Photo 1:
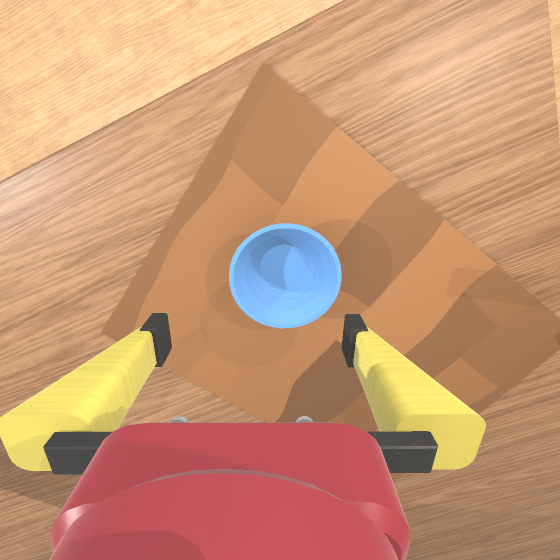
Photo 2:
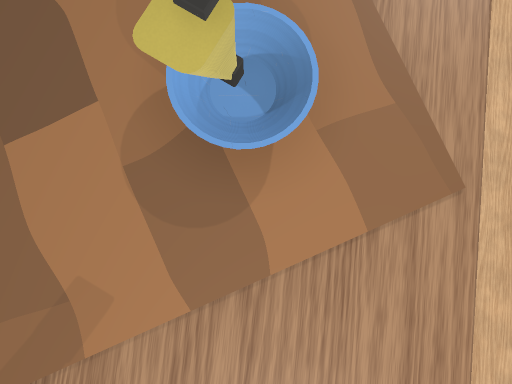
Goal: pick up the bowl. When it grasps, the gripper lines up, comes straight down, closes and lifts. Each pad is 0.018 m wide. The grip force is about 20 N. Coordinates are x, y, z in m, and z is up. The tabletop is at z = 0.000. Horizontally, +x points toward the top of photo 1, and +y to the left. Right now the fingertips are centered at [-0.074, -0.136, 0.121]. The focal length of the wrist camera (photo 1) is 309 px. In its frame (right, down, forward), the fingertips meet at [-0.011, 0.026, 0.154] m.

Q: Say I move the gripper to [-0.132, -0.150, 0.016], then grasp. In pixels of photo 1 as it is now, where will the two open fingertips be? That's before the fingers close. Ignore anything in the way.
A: [233, 325] and [330, 325]

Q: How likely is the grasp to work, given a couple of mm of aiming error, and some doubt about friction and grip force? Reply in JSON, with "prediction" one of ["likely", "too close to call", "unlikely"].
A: {"prediction": "unlikely"}

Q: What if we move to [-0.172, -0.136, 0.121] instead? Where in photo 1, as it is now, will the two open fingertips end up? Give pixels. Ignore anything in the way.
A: [191, 469] and [330, 468]

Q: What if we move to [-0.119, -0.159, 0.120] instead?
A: [223, 400] and [377, 400]
